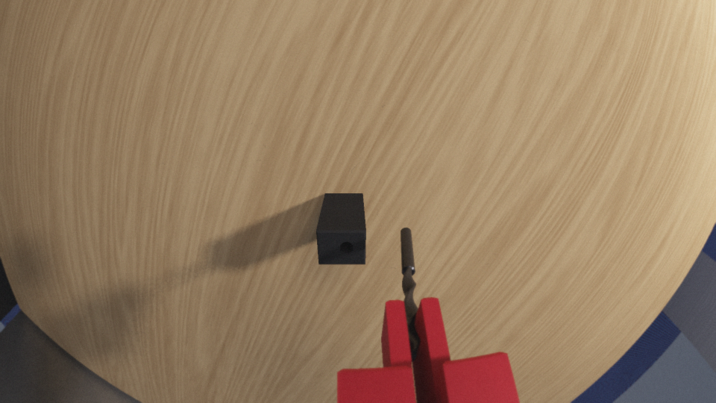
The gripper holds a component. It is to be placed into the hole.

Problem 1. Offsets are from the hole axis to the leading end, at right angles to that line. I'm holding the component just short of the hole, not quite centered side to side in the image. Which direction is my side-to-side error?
Rightward.

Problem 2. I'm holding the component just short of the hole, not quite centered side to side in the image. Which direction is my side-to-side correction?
Leftward.

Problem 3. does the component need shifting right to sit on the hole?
no

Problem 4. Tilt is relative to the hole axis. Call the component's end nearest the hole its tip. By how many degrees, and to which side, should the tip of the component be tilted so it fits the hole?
7° to the left

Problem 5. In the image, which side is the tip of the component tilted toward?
Right

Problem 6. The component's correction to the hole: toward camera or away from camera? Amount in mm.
Away from camera, 5.5 mm.

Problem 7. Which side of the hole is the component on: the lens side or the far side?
the lens side
